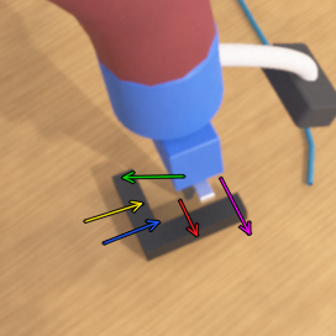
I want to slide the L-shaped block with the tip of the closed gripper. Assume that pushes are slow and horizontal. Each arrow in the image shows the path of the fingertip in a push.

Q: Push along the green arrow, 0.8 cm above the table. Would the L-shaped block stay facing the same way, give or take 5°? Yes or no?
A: No
